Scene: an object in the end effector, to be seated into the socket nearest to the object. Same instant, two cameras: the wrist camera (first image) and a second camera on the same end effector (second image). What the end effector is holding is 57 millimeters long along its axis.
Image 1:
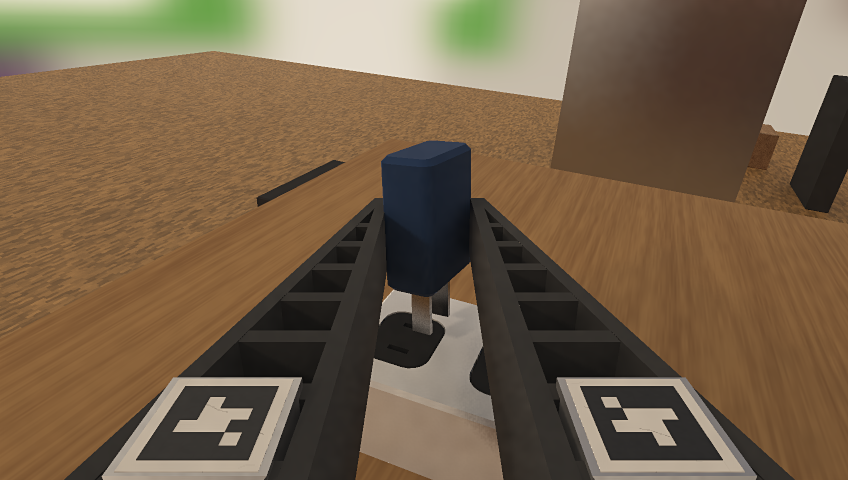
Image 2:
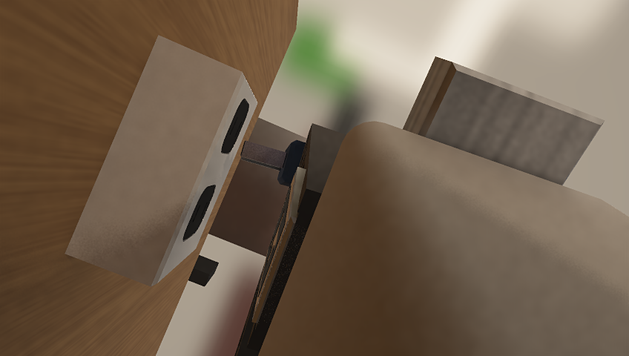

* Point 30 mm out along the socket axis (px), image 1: [410, 257]
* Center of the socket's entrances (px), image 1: [405, 337]
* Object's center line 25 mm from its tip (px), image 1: [430, 252]
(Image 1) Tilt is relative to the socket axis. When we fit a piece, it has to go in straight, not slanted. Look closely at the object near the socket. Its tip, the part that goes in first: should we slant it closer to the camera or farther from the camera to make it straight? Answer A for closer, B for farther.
B
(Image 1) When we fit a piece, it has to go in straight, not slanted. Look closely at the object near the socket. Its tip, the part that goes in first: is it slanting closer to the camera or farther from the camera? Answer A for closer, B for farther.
A
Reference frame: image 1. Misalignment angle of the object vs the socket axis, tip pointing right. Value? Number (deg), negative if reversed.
5
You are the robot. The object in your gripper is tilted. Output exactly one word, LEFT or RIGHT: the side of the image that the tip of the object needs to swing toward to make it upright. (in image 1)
LEFT
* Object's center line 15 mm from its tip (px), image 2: [279, 161]
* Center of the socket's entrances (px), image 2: [236, 127]
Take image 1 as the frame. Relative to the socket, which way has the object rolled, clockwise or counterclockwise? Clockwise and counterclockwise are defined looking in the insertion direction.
Clockwise
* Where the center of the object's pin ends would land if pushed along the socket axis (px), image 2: [230, 145]
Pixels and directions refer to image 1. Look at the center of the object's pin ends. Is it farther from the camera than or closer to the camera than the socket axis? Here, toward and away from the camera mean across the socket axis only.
Farther
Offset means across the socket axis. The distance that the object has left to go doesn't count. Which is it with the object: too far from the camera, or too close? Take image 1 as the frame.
Too far from the camera, 1.5 mm.
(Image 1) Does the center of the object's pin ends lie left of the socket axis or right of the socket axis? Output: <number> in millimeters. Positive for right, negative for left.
8.1
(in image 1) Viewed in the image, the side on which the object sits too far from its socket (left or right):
Right
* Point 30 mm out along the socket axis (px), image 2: [307, 158]
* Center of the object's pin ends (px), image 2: [242, 150]
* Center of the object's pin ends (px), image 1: [431, 323]
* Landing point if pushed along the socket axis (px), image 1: [430, 336]
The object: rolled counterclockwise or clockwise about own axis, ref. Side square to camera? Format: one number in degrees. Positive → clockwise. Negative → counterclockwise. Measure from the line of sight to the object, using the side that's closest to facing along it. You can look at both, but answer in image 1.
28
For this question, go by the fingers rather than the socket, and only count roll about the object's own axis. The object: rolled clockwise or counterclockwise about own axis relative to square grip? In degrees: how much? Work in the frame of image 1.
28 degrees clockwise
